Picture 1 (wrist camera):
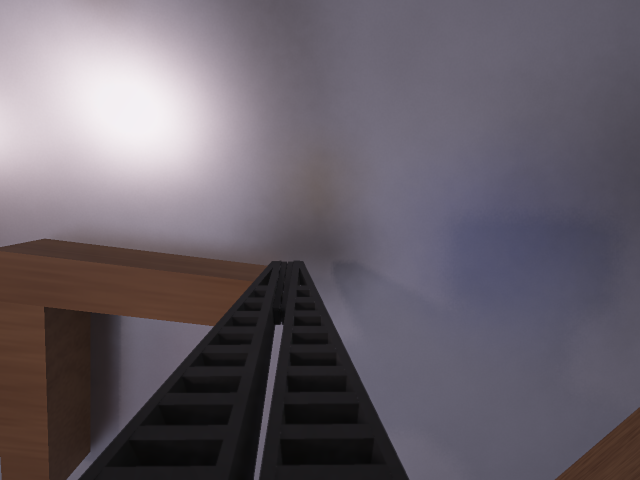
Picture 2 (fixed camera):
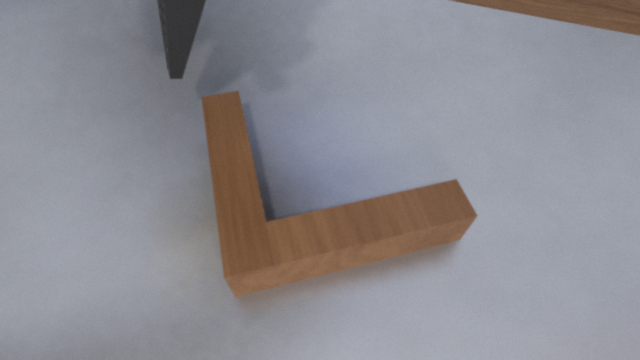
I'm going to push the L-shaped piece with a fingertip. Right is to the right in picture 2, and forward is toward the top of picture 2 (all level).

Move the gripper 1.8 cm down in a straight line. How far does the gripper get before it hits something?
All the way
